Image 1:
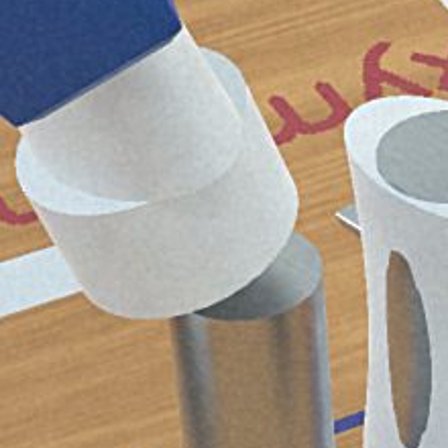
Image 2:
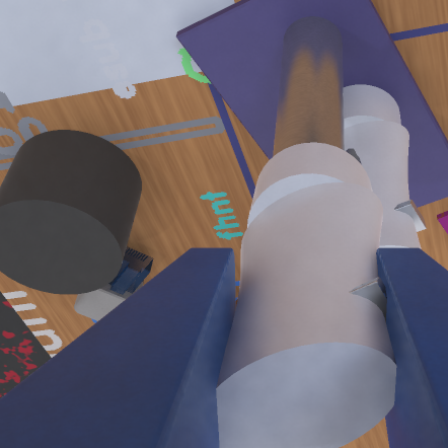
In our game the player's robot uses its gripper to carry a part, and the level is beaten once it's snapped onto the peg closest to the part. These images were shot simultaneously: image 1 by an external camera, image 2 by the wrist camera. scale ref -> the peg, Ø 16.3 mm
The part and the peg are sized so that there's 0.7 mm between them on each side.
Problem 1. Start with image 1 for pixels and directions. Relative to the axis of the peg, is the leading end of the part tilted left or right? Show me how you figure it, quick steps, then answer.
Leading end at (187, 234)
20 mm back along its center line: (110, 89)
If it were straight, that would be at (169, 69)
The difference has a component of 60.7 px left
At about 10.52 px/mm, that's 60.7 / 10.52 = 5.8 mm
Its rear end leans asin(5.8 / 20) = 17° that way, so its leading end points right
Answer: Right
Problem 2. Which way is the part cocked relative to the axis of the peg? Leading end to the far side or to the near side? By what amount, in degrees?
Far side, 3°
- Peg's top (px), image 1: (242, 270)
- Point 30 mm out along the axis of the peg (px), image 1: (219, 24)
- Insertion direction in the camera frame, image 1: [-0.03, 0.75, 0.66]
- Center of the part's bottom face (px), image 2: (313, 195)
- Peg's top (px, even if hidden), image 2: (307, 197)
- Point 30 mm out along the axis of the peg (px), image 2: (303, 310)
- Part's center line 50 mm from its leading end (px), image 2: (301, 351)
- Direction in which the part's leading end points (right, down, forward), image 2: [0.04, -0.40, 0.91]
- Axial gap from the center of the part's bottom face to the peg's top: 4.7 mm
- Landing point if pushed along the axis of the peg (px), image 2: (314, 180)
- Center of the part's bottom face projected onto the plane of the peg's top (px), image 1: (191, 270)
